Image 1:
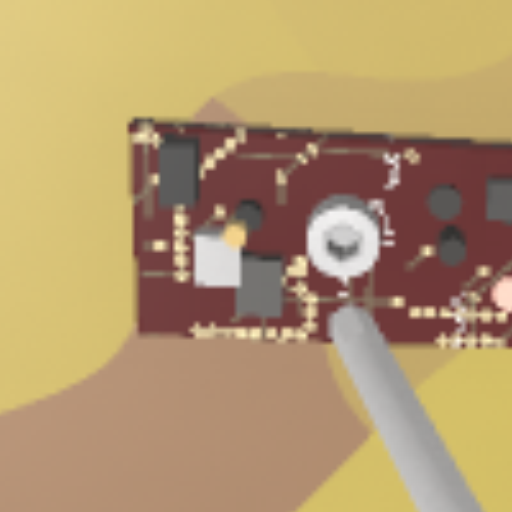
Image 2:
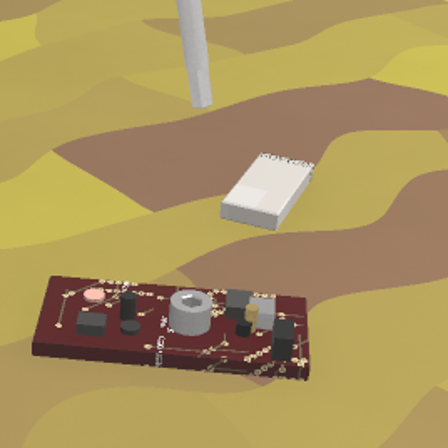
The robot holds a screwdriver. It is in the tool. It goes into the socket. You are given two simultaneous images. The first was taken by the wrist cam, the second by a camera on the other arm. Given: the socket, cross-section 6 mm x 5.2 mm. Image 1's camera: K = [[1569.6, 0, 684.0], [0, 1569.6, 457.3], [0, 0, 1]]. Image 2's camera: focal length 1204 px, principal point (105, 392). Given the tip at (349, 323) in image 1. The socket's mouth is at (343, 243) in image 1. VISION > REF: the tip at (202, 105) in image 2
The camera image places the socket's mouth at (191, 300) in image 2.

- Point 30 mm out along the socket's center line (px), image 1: (338, 304)
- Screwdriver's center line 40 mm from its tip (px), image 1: (424, 463)
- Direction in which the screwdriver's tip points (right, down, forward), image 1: [-0.38, -0.44, 0.81]
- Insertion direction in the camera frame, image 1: [-0.17, -0.43, 0.89]
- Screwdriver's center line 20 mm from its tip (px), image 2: (191, 25)
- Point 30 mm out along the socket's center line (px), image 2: (200, 206)
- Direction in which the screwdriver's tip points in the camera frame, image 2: [0.17, 0.82, 0.55]
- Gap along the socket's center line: 6.27 cm
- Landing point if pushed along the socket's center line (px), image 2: (183, 317)
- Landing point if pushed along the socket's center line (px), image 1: (356, 189)
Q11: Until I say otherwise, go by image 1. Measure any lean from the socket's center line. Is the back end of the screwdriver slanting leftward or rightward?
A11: It slants rightward.
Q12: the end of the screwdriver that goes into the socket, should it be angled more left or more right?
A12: right
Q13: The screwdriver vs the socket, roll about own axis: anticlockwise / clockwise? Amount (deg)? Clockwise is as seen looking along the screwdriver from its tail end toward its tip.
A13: Can't tell exactly from this view: probably between 32 deg clockwise and 4 deg anticlockwise. I'd look again from closer, or from another side.
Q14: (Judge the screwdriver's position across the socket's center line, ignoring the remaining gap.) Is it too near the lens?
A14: Yes
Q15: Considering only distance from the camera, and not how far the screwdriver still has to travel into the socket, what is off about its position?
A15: It is too close to the camera
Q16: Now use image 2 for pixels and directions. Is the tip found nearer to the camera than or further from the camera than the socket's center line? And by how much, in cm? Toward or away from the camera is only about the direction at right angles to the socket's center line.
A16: Nearer, 0.93 cm
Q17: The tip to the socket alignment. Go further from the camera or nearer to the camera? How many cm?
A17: Further, 0.93 cm
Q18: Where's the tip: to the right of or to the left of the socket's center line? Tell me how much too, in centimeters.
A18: Left, 0.19 cm
